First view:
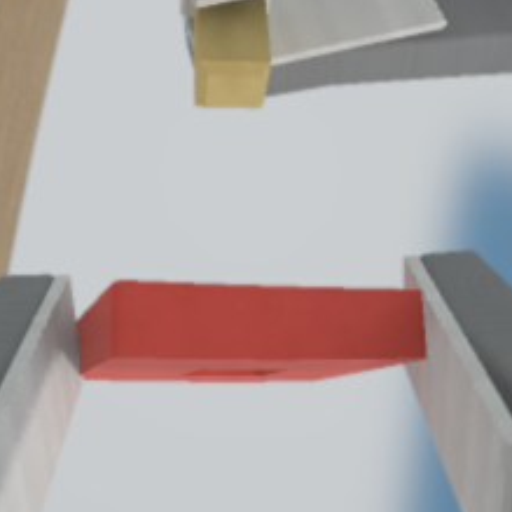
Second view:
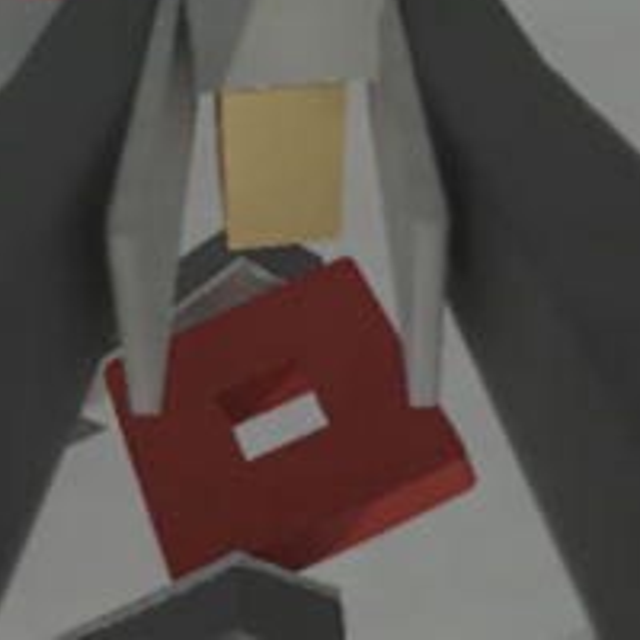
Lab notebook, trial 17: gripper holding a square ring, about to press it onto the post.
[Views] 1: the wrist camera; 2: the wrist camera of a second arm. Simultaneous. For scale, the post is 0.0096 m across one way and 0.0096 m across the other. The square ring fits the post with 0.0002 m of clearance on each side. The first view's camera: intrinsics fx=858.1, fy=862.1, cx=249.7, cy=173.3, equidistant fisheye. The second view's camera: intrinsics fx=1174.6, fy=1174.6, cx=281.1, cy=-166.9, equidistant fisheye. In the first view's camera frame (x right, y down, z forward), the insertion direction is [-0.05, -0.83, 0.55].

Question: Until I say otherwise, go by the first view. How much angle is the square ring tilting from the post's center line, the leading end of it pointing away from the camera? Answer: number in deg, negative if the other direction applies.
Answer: -16
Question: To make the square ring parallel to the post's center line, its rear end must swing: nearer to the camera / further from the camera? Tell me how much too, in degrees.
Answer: Nearer, 16°
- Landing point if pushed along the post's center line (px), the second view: x=264, y=206
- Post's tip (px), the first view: x=232, y=92
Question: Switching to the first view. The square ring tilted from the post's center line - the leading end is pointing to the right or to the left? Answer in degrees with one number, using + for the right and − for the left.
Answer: 2
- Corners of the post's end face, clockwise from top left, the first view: x=208, y=75, x=260, y=76, x=254, y=108, x=205, y=107
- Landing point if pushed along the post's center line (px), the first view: x=222, y=87
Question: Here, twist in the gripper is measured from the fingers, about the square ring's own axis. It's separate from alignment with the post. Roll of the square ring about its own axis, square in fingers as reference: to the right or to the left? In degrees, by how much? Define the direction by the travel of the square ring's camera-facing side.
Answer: Right, 19°
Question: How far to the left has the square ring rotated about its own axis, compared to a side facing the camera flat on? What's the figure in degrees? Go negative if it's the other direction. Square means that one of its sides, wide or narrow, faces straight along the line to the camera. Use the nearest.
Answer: -17
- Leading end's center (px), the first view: x=231, y=309
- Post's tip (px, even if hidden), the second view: x=277, y=216
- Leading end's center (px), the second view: x=269, y=409
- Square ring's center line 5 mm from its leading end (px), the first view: x=232, y=353
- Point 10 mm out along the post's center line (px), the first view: x=235, y=153
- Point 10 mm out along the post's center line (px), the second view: x=278, y=288
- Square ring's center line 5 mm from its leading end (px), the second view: x=282, y=432
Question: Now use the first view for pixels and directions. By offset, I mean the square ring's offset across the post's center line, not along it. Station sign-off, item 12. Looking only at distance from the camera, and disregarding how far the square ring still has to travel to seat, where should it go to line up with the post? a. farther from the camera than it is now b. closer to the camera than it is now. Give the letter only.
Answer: a
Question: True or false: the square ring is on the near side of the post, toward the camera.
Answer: True
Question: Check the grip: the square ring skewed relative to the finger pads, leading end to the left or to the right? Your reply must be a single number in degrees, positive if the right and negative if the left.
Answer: 2
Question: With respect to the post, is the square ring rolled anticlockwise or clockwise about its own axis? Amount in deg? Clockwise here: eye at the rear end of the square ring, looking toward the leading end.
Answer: Clockwise, 12°
